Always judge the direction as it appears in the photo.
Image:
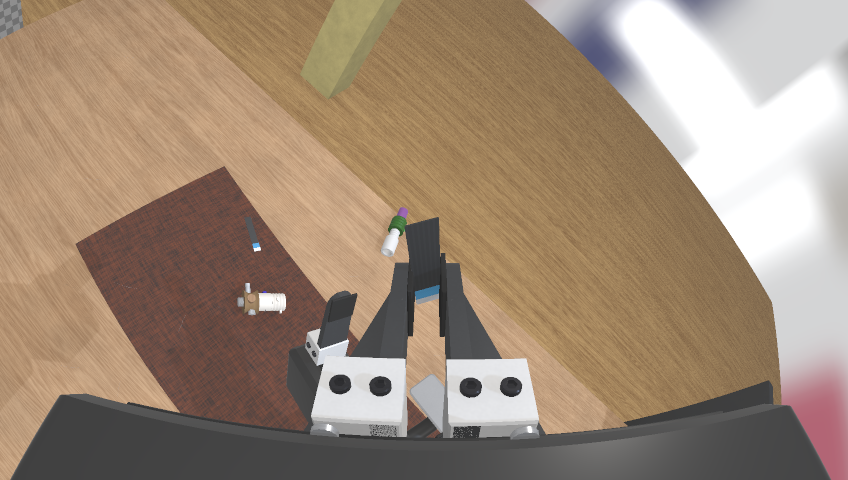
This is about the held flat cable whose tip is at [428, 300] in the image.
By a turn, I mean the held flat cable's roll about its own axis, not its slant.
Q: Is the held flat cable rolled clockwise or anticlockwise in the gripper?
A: Anticlockwise
